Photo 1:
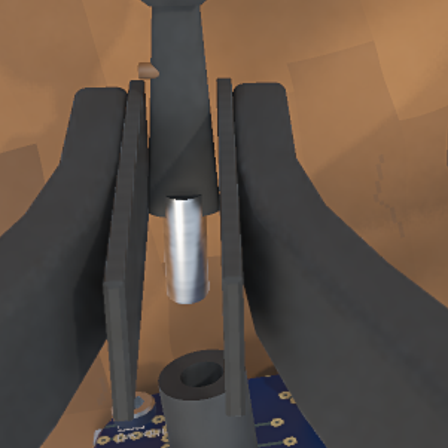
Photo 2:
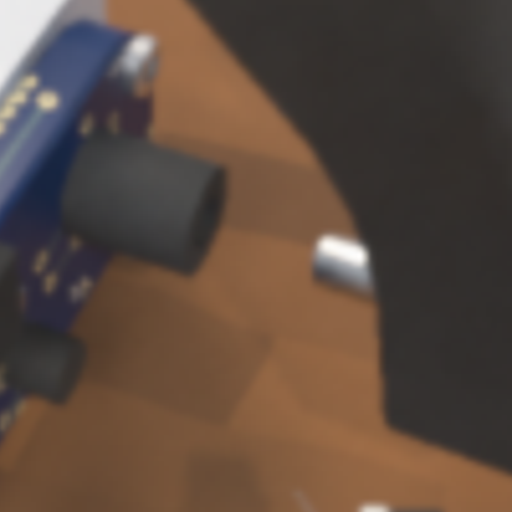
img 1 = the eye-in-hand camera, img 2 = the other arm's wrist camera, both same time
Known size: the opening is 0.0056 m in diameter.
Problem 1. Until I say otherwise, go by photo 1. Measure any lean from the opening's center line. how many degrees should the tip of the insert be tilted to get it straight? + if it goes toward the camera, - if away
+8.5°
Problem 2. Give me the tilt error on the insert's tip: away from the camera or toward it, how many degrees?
Away from the camera, 8.5°
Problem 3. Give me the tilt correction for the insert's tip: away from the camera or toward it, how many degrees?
Toward the camera, 8.5°
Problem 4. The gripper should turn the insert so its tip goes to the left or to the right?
So the tip goes to the right.
